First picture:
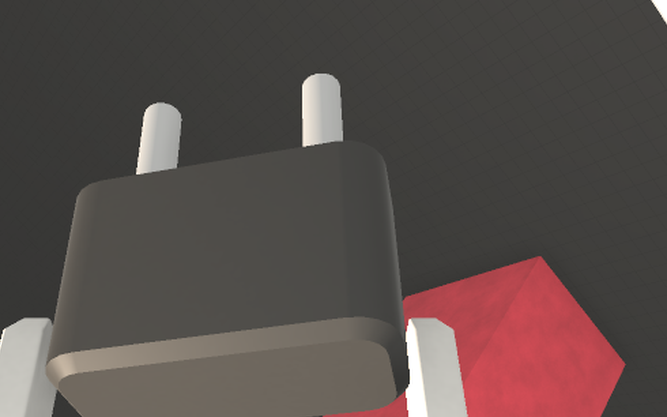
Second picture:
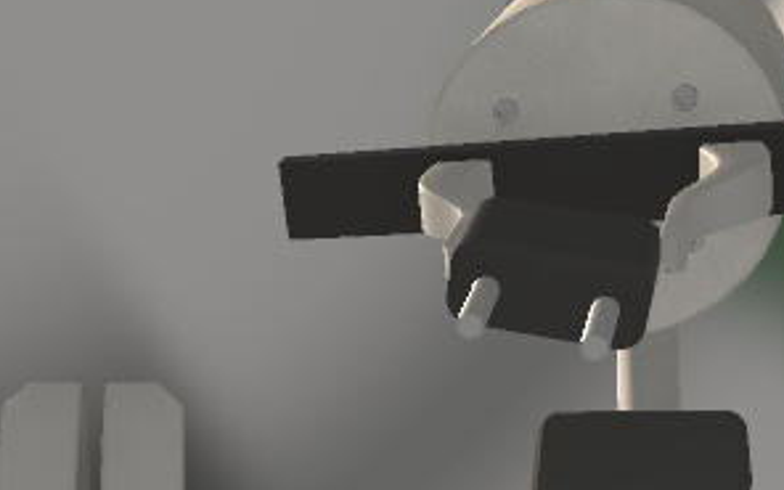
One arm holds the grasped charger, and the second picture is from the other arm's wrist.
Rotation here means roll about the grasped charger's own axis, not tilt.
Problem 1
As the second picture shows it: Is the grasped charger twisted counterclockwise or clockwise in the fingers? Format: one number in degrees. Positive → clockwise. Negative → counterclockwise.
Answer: 13
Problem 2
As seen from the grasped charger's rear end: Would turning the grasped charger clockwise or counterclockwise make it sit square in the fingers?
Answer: clockwise
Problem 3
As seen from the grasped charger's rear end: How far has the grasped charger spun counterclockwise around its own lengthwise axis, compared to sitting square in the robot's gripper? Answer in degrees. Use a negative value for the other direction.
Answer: 13
